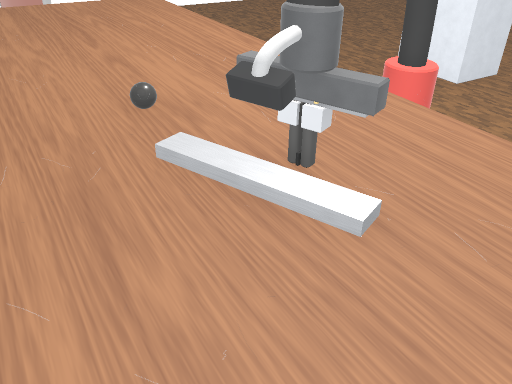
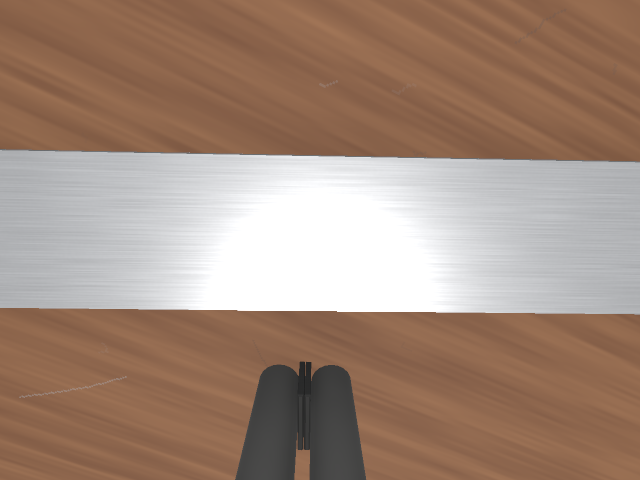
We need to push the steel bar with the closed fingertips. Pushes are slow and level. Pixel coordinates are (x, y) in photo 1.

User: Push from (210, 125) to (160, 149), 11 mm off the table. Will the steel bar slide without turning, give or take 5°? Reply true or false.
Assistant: false
